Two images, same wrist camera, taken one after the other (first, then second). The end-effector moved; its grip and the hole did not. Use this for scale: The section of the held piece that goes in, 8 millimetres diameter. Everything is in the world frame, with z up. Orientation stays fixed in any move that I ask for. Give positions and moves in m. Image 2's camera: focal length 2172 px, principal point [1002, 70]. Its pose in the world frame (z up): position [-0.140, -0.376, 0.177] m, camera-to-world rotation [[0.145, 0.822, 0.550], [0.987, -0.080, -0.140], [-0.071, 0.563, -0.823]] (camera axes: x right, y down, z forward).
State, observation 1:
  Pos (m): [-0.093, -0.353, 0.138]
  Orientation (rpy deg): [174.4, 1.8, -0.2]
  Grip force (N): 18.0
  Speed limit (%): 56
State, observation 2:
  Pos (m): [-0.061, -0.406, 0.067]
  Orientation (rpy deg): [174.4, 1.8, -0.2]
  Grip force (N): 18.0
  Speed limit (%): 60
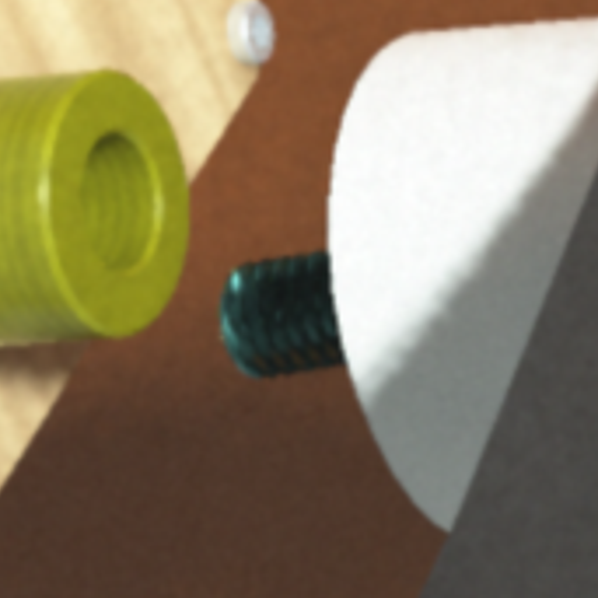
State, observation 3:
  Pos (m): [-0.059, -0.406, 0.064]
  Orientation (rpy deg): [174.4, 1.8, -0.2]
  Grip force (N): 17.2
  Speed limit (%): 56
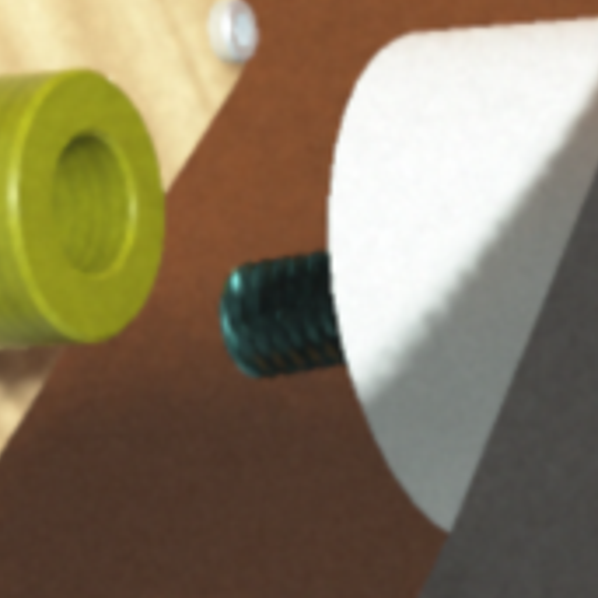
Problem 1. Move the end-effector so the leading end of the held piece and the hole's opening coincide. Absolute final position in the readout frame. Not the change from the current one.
[-0.067, -0.415, 0.061]
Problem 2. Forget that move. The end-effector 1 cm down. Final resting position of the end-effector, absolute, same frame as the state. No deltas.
[-0.059, -0.406, 0.054]
